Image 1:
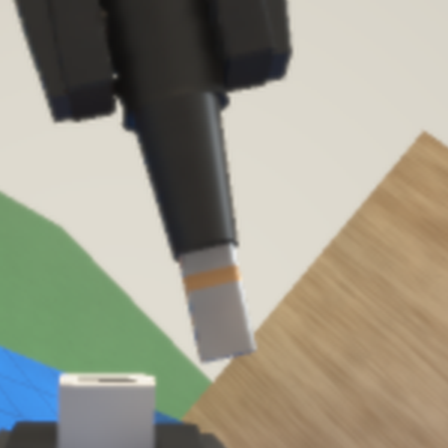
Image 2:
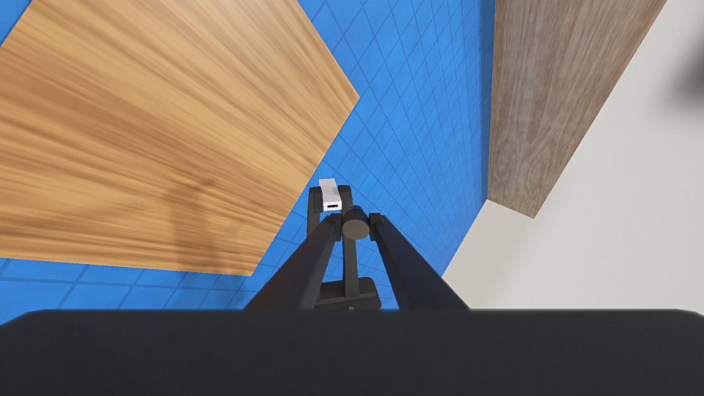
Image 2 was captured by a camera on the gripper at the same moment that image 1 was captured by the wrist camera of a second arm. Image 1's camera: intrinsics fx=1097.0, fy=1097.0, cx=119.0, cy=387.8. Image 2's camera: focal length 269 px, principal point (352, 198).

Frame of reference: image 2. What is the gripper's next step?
Swing the gripped part's rear end 5.8 degrees to the right and 23.6 degrees away from the viewer, pivoting on its tip. Twist it 7.5 degrees anticlockwise, as seen from its rear end. Shift the gripped part 16.5 mm to the left and 4.9 mm toward the viewer. Then slide it straight in.

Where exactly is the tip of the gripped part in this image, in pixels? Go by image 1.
(228, 356)

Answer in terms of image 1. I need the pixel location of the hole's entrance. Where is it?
(107, 379)

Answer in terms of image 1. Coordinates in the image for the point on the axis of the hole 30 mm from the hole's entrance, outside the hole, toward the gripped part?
(110, 166)

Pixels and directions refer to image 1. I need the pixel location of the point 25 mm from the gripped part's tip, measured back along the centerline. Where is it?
(192, 191)

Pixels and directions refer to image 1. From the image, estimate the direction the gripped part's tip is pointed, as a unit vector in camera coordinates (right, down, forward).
[0.19, 0.97, -0.16]

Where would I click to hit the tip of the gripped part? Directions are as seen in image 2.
(355, 207)

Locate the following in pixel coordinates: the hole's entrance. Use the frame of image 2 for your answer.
(332, 206)

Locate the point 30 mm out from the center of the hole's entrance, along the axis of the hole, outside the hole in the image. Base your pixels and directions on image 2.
(338, 229)

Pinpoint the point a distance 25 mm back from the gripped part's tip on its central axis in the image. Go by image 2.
(355, 214)

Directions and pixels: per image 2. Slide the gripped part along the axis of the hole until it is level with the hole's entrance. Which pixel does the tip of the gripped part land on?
(354, 204)

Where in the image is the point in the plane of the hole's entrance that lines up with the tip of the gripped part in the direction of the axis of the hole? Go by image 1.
(227, 382)

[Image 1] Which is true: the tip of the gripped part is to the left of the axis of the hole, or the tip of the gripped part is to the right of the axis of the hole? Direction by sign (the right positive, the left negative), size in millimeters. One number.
17.2

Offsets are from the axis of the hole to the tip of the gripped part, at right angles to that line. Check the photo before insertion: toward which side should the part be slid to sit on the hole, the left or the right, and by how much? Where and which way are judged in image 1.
The left, 17.2 mm
